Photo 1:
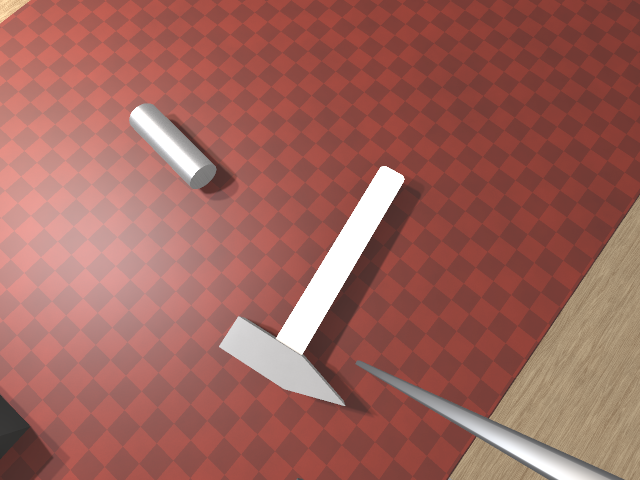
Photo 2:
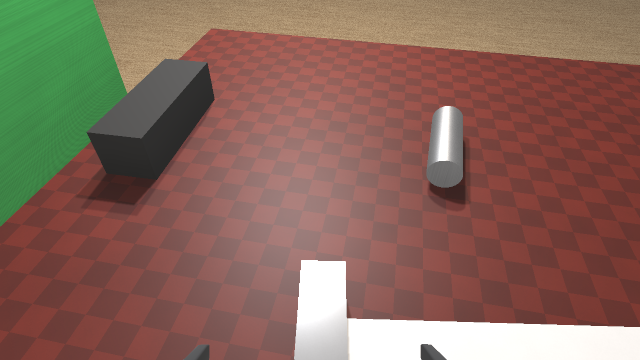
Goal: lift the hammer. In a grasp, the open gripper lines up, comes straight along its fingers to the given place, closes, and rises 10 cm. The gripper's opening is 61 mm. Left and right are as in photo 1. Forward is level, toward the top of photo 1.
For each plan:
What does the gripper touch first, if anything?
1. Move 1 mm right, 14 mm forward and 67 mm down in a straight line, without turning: Nothing
